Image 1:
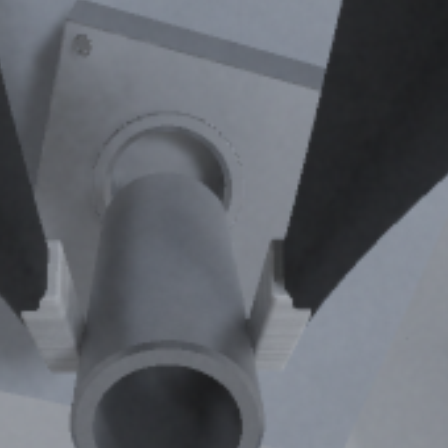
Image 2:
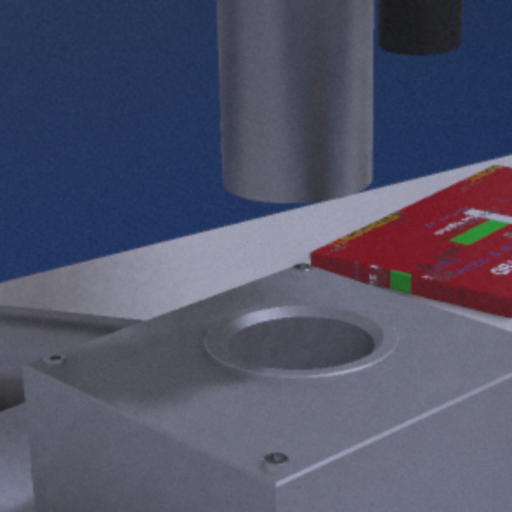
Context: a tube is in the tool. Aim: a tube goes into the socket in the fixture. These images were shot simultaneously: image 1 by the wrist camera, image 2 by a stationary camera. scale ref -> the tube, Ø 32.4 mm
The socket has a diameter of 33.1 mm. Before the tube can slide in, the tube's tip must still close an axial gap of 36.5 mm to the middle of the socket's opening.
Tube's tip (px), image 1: [165, 235]
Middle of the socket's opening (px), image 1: [167, 191]
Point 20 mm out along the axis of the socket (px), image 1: [168, 215]
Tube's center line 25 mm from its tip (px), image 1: [166, 276]
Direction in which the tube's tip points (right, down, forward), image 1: [-0.02, -0.53, 0.85]
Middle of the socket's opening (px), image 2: [300, 336]
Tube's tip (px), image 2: [297, 179]
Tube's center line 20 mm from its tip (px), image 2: [296, 88]
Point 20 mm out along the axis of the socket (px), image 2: [299, 252]
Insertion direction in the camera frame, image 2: [0.06, 0.90, 0.43]
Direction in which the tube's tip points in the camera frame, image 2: [0.06, 0.90, 0.43]
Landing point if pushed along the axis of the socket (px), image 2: [299, 334]
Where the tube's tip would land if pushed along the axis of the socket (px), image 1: [165, 188]
